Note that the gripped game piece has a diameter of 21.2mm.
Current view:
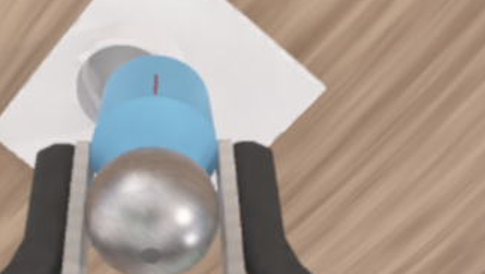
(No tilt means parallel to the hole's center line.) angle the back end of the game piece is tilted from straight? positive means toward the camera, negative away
+2°

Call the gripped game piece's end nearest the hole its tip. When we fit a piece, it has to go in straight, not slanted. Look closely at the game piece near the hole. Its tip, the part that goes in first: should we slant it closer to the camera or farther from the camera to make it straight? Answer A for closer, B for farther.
A

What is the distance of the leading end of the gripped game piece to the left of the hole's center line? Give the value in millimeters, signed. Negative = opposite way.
-7

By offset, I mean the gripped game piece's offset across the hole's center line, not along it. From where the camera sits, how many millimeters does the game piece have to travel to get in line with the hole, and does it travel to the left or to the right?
7 mm, to the left

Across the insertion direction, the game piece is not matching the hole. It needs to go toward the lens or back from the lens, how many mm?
Back from the lens, 4 mm.

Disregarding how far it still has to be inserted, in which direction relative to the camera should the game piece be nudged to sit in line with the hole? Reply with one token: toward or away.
away

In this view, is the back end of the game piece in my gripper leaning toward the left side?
No
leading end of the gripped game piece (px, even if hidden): (155, 105)
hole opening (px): (124, 91)
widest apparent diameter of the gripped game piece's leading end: 103 px
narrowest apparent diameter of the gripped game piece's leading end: 93 px
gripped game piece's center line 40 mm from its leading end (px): (151, 227)
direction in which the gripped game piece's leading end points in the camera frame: [0.02, -0.29, 0.96]
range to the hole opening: 12.5 cm
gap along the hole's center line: 10 mm
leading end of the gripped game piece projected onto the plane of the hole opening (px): (161, 84)
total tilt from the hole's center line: 6 degrees
